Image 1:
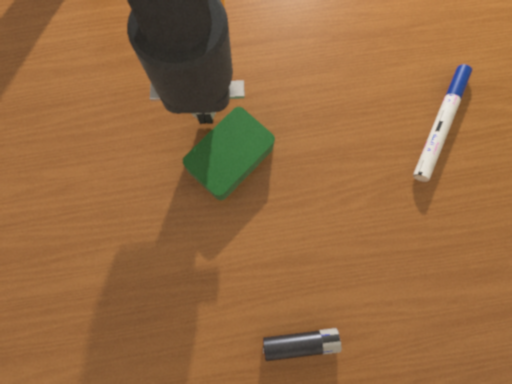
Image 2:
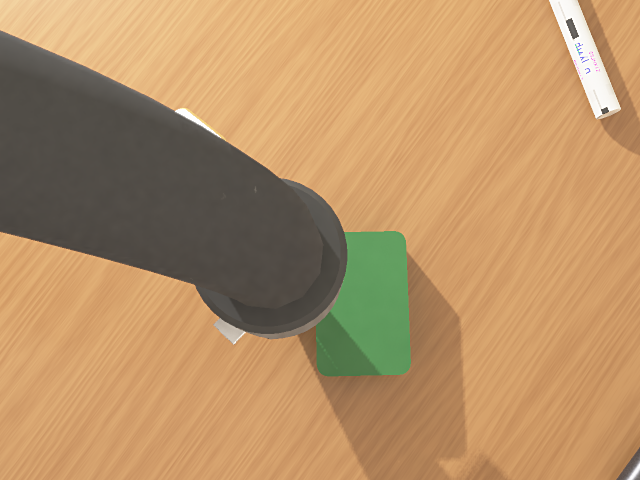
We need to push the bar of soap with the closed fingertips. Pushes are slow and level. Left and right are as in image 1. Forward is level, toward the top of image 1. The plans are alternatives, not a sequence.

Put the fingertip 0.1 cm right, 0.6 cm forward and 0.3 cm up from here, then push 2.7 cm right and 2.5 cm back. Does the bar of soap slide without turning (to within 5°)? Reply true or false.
false

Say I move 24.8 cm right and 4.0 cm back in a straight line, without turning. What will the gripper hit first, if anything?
The bar of soap

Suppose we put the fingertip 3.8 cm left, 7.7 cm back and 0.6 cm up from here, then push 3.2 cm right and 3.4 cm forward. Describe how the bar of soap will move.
It slides, and turns clockwise by about 15° (seen from above).

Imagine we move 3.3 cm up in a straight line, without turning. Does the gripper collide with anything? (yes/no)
no

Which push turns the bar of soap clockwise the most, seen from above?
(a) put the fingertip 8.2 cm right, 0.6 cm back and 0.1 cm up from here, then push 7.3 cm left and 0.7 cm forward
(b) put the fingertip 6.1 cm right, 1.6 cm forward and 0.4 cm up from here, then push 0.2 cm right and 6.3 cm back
(b)

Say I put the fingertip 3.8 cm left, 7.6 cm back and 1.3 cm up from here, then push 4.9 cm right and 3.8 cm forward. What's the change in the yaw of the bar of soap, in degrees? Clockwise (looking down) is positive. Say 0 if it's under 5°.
13

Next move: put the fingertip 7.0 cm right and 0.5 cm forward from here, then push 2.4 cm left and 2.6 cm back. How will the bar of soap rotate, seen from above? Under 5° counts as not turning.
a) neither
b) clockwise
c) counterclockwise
a

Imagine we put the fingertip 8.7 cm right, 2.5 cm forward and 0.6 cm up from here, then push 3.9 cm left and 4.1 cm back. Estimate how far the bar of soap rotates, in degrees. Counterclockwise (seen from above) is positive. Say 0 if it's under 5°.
0

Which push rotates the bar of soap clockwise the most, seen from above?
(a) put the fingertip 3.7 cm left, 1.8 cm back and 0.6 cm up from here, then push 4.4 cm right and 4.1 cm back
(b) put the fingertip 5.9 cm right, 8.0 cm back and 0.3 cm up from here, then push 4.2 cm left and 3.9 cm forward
(b)
